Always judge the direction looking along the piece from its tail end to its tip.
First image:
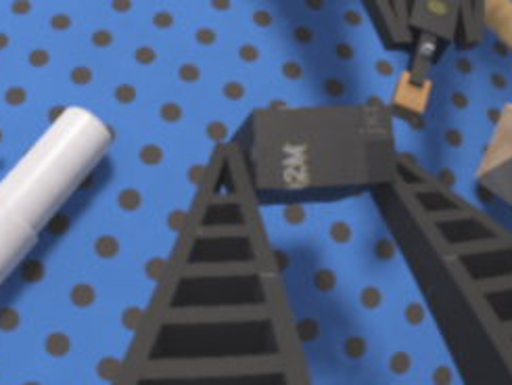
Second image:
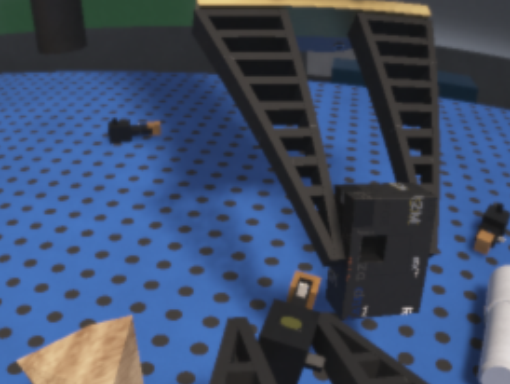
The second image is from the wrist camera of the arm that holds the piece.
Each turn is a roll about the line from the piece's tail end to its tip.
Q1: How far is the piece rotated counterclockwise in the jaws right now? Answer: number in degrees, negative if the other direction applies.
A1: -5
